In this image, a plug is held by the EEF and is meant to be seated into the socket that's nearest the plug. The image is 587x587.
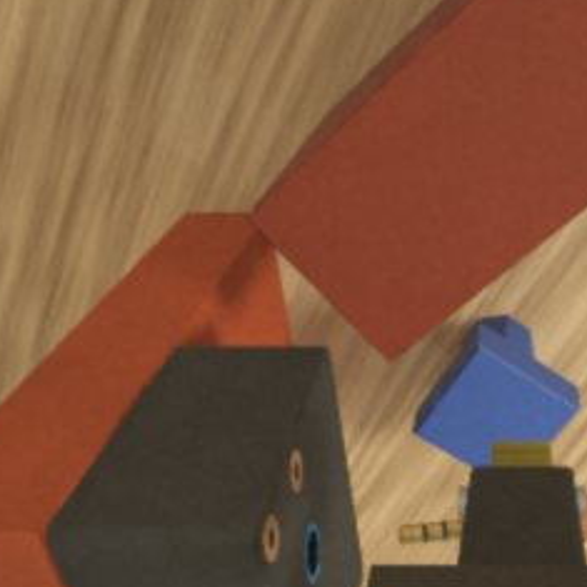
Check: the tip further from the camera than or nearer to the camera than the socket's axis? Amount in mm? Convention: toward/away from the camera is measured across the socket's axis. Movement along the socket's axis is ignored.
further, 0.7 mm
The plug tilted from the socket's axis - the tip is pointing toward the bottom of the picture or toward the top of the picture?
down
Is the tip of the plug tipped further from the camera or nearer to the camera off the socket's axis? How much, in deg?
Unclear from this view: somewhere between 21.0° nearer and 9.0° further. A closer look or another angle would help.
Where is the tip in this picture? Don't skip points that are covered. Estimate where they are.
(398, 535)
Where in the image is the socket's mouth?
(271, 538)
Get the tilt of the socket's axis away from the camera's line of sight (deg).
73.4°
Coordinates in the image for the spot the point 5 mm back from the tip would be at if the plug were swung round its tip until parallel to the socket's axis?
(426, 535)
